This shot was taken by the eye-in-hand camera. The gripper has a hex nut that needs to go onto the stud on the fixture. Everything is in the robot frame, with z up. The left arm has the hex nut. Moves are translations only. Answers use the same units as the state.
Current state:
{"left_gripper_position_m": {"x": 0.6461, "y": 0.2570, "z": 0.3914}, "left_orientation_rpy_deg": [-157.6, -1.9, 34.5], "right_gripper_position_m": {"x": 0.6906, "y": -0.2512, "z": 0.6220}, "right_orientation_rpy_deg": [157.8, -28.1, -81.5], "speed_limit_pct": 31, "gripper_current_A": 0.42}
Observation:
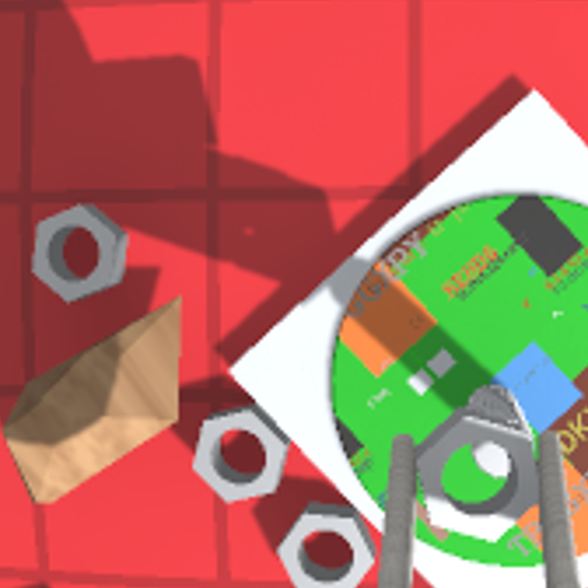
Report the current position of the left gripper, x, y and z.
{"x": 0.6461, "y": 0.2570, "z": 0.3914}
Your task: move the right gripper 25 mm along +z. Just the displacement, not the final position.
{"x": 0.0000, "y": 0.0000, "z": 0.0250}
